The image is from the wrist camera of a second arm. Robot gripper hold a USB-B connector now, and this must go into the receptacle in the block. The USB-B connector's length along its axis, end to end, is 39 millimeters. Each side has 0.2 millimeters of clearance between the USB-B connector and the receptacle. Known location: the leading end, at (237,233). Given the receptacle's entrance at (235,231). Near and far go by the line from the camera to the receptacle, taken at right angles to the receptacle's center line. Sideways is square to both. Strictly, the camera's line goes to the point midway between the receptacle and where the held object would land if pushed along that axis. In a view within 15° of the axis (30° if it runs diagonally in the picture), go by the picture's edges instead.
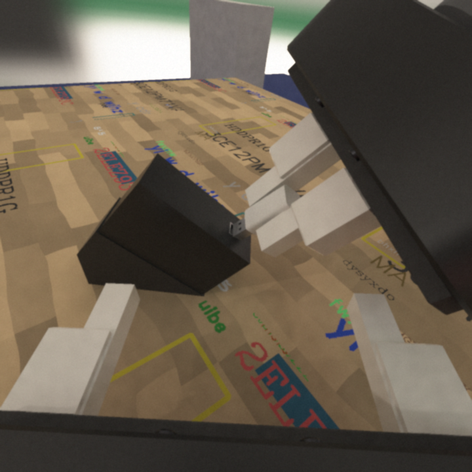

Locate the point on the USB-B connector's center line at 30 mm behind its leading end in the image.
(279,208)

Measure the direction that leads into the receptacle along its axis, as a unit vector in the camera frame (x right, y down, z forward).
[-0.69, 0.52, 0.51]

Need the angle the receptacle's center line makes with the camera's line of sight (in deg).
60 degrees

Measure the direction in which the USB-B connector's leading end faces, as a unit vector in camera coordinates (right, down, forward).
[-0.68, 0.40, 0.62]

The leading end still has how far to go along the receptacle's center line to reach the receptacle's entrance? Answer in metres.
0.0009 m

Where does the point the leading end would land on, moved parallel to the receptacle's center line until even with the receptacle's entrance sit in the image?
(236,233)

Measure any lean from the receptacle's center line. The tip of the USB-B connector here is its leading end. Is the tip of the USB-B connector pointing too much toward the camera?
No

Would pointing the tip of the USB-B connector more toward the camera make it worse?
No

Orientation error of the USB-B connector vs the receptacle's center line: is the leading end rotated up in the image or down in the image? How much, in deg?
Up, 5 degrees

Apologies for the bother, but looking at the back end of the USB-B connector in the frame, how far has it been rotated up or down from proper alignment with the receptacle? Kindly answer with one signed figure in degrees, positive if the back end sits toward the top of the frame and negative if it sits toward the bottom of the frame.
-5°

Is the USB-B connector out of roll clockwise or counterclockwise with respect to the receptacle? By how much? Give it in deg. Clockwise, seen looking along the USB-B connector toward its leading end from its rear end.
Unclear from this view: probably between 11 degrees clockwise and 22 degrees counterclockwise. I'd look again from closer, or from another side.
